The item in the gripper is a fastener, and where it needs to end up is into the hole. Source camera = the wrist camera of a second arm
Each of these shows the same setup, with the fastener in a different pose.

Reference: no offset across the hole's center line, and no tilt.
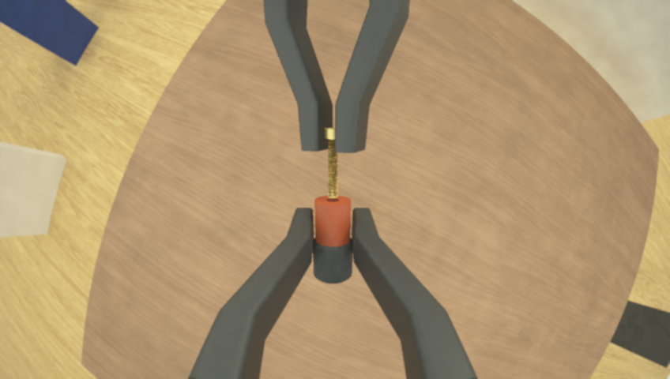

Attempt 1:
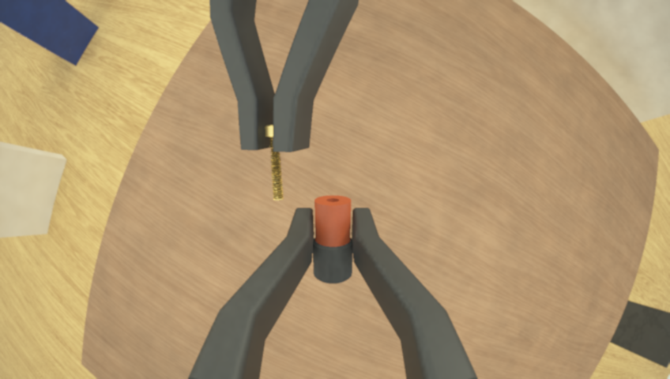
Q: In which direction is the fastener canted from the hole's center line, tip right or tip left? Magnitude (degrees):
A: right, 2°
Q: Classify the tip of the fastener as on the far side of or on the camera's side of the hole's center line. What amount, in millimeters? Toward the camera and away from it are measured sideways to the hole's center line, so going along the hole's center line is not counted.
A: camera's side, 9 mm
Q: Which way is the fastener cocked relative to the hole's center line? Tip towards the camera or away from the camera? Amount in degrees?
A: towards, 3°
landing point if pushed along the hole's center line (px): (278, 206)
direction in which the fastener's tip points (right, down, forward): [0.04, 0.98, 0.19]

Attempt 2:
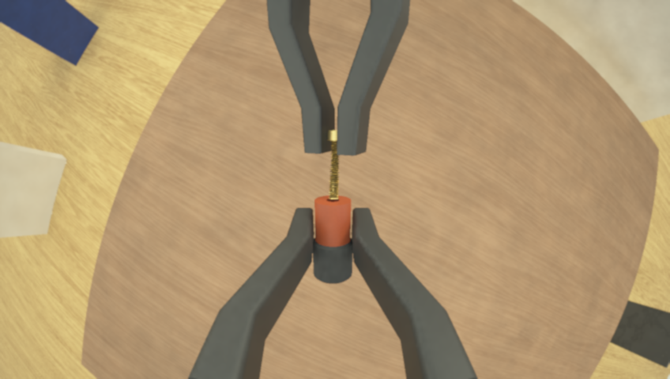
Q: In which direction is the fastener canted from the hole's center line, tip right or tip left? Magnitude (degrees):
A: left, 2°
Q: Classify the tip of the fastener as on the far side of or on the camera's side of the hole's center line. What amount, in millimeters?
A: far side, 1 mm
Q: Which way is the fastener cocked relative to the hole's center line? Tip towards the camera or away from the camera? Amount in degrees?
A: towards, 7°
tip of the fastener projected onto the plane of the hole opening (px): (333, 199)
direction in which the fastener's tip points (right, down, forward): [-0.04, 0.99, 0.12]

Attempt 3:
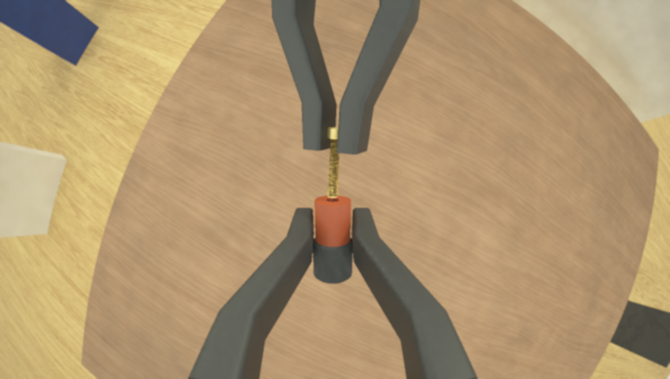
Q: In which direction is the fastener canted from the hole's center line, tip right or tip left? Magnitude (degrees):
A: left, 3°
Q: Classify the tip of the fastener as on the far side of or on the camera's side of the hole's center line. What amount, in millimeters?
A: 0 mm
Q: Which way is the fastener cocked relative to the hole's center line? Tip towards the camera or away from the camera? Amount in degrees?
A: away, 1°
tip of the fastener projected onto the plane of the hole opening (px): (332, 200)
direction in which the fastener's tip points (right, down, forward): [-0.05, 0.96, 0.27]

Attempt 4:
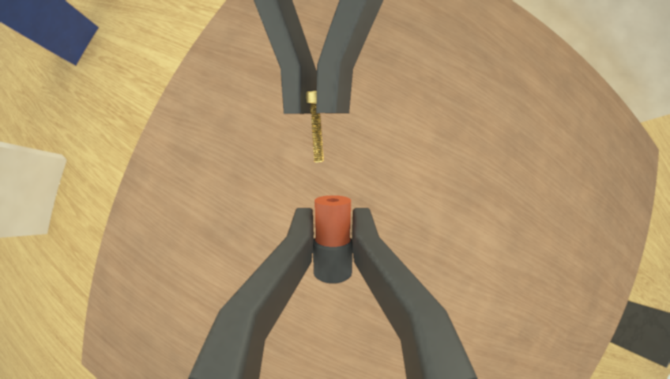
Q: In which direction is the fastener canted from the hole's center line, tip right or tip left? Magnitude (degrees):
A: right, 3°
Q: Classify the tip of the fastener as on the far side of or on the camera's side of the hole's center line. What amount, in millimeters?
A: far side, 2 mm
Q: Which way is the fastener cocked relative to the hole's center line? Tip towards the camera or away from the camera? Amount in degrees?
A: away, 7°
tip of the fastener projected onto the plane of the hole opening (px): (319, 199)
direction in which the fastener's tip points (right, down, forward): [0.05, 0.93, 0.36]

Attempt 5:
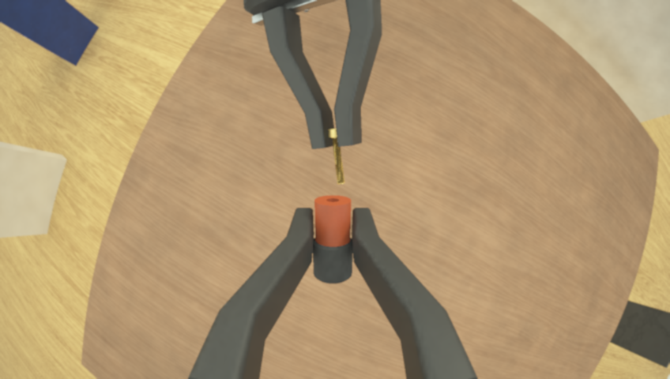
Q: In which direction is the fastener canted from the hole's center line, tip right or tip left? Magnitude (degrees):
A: right, 7°
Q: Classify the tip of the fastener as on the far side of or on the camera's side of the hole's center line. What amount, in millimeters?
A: far side, 35 mm
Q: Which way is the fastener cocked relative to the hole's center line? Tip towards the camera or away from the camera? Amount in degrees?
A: towards, 2°
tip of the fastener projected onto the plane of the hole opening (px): (341, 184)
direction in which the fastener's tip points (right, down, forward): [0.12, 0.97, 0.21]
